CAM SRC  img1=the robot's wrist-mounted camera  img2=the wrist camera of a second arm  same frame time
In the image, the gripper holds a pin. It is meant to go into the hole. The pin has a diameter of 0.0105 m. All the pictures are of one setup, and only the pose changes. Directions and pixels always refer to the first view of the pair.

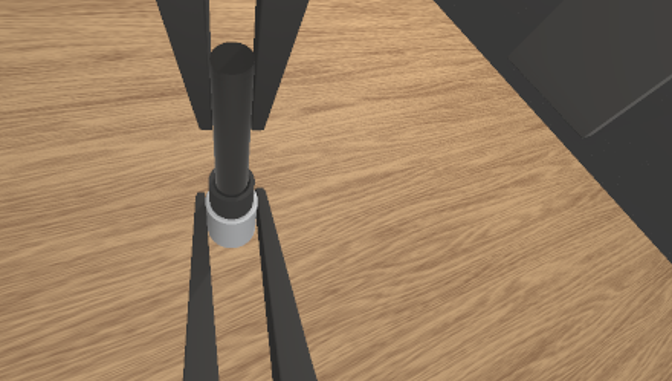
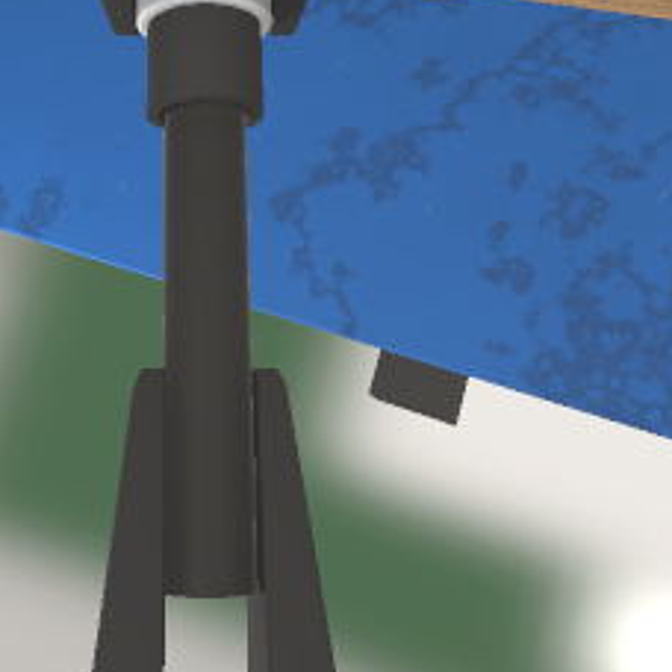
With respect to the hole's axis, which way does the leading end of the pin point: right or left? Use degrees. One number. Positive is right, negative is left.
0.0
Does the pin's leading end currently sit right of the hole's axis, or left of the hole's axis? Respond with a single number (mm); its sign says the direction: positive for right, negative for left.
0.0
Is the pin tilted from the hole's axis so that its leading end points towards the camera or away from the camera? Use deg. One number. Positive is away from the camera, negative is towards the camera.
0.0
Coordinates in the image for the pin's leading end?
(231, 180)
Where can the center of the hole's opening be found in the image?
(231, 181)

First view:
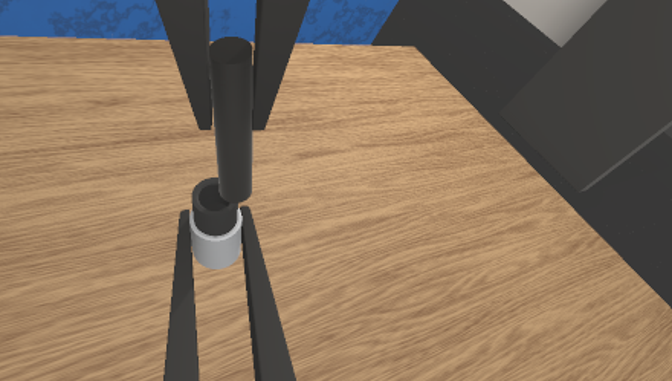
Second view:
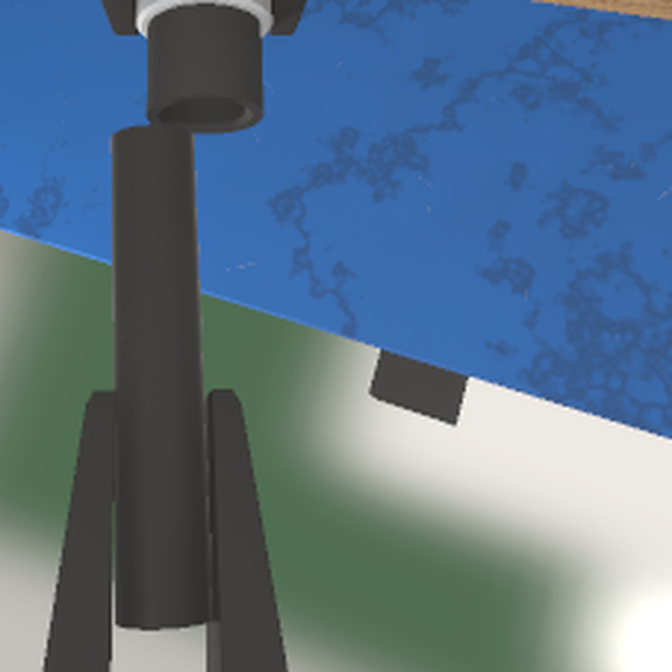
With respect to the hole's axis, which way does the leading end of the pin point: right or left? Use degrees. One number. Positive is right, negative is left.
+2.0
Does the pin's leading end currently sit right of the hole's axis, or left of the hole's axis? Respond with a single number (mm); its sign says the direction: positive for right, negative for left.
+6.7
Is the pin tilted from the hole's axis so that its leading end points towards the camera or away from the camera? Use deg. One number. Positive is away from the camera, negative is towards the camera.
0.0
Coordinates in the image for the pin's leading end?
(235, 189)
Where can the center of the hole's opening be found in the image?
(214, 195)

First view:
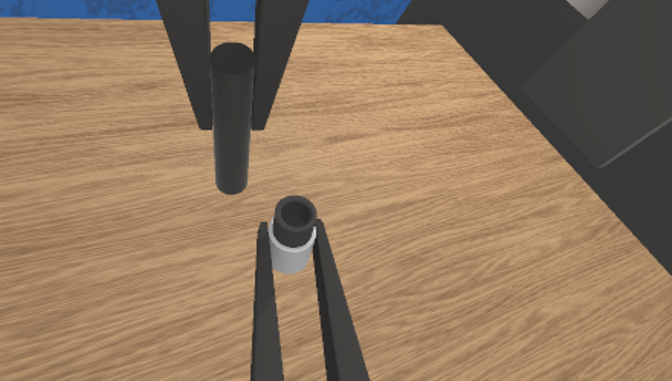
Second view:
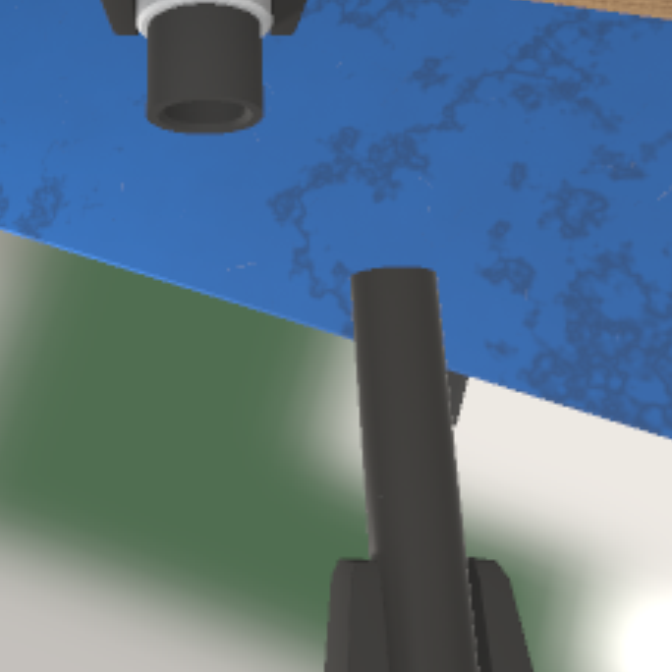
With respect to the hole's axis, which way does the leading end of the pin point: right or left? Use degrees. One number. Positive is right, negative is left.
-0.5
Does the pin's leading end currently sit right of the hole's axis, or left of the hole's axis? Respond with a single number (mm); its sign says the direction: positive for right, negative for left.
-22.9
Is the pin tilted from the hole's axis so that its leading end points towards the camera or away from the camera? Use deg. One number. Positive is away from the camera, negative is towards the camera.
+2.6
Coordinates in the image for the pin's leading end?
(231, 180)
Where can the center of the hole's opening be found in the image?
(295, 213)

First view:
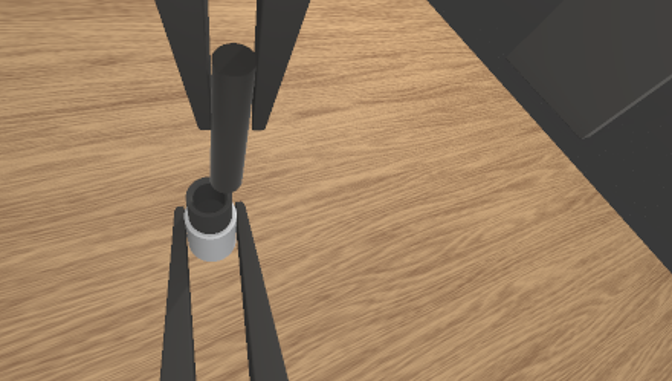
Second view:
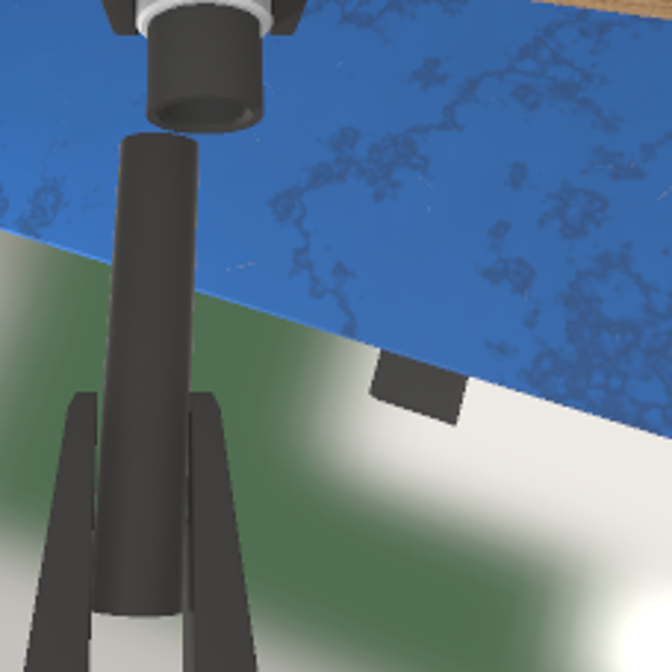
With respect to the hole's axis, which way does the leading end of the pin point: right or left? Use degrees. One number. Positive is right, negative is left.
-2.3
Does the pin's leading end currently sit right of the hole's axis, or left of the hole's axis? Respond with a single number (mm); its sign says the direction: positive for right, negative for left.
+5.8
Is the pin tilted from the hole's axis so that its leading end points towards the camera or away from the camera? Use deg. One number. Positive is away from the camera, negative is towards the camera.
+1.2
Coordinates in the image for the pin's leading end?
(226, 179)
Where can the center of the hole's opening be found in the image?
(208, 196)

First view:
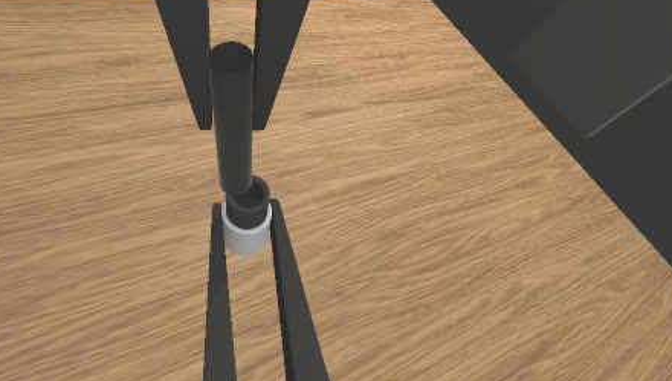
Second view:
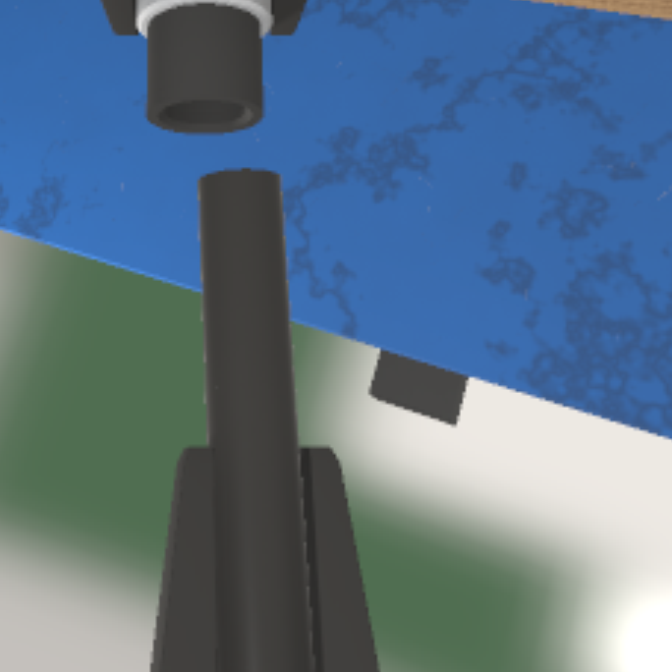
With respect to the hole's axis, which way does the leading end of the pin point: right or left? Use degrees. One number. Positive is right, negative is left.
+1.8
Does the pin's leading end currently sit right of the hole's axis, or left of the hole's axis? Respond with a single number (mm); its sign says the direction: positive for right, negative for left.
-4.2
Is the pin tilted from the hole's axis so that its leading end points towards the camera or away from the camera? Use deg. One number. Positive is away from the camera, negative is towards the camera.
-0.5
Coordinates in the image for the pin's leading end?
(235, 181)
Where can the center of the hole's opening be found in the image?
(247, 193)
